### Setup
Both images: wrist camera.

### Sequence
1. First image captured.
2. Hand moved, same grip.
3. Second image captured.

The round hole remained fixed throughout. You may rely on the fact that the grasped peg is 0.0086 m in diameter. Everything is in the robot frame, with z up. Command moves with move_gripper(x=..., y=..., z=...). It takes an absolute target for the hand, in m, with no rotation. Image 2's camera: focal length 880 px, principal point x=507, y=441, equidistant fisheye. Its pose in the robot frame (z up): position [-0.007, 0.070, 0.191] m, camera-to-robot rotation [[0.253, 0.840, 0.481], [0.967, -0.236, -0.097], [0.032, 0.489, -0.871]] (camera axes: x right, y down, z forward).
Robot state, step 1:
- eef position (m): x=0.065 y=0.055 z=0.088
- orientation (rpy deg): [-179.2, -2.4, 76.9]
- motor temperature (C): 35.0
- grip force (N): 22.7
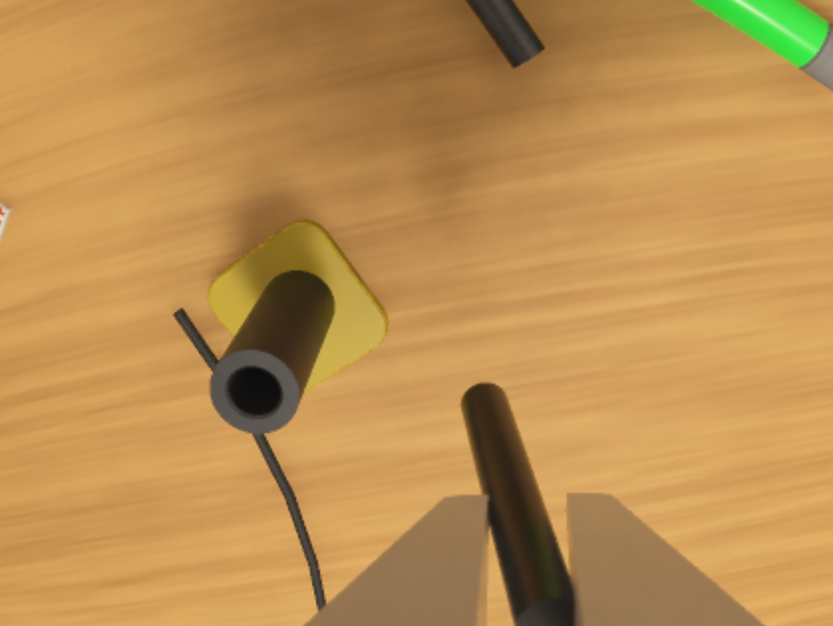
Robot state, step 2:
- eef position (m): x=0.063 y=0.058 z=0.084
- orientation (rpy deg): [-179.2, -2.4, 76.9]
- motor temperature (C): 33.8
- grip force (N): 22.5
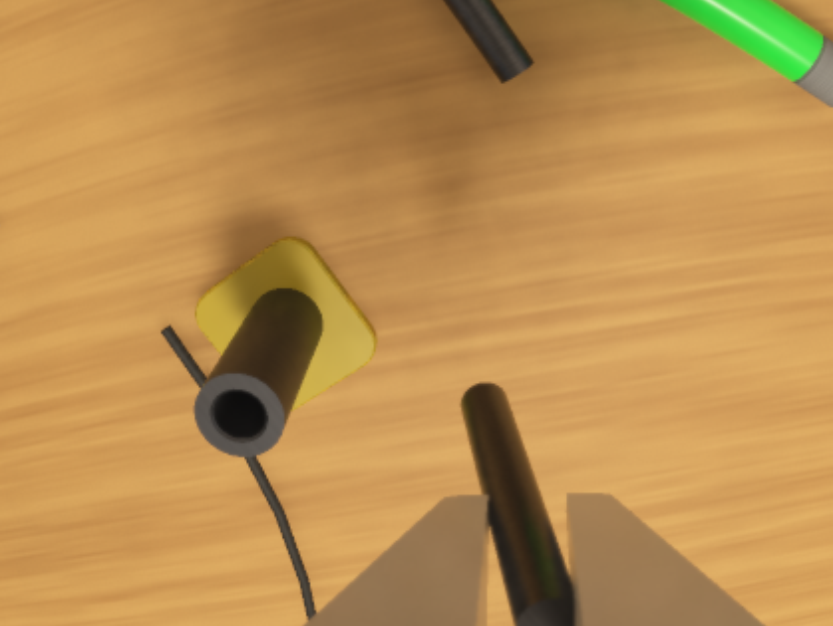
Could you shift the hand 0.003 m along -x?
move_gripper(x=0.060, y=0.058, z=0.084)
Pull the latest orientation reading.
[-179.2, -2.4, 76.9]
